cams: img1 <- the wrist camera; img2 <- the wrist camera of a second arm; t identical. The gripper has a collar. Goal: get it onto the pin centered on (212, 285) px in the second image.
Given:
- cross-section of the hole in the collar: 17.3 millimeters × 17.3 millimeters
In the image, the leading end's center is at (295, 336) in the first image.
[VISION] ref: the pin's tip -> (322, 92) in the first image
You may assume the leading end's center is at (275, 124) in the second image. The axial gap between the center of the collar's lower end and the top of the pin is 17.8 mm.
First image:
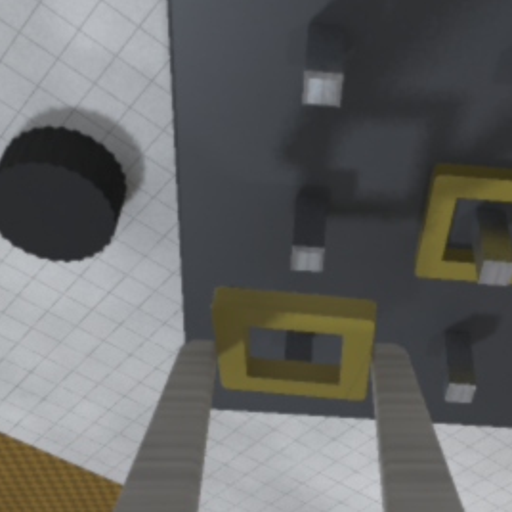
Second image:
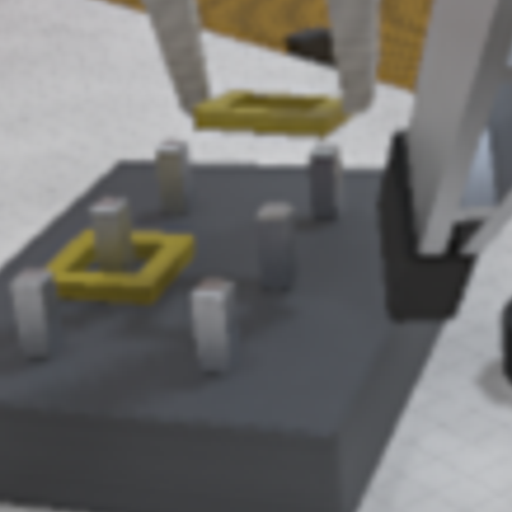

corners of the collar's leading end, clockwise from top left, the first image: (214, 284), (376, 299), (366, 380), (225, 368)
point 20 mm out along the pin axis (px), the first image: (319, 164)
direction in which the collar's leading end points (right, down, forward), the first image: [0.07, -0.81, 0.58]
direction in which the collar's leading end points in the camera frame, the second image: [-0.01, 0.96, 0.29]
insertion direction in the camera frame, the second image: [0.10, 0.90, 0.42]
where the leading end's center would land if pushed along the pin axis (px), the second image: (282, 205)
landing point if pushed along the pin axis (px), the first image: (299, 269)

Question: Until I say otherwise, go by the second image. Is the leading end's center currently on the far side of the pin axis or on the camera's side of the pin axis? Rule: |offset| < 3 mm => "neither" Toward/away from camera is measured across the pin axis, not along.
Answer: far side

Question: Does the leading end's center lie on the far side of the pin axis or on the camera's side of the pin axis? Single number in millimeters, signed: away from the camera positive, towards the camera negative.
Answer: 36.7

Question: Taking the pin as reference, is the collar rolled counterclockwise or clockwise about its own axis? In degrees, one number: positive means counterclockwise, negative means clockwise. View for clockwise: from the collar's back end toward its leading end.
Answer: 3

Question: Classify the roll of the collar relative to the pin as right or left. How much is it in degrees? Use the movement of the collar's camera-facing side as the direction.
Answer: right, 3°

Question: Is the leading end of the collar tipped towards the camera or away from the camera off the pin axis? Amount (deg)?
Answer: towards, 8°

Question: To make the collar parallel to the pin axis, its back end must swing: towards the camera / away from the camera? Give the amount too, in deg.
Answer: towards, 8°

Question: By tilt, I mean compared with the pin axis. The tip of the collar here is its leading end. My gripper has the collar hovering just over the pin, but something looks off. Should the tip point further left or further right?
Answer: Further right.

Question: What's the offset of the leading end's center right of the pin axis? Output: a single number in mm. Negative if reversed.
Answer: 15.3

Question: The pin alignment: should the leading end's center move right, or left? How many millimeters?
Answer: left, 15.3 mm

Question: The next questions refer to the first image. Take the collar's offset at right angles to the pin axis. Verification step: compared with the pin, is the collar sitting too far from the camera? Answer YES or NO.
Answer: YES

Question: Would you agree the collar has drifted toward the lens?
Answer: No

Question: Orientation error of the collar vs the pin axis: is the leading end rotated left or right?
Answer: right

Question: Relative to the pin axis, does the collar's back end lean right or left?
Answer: left
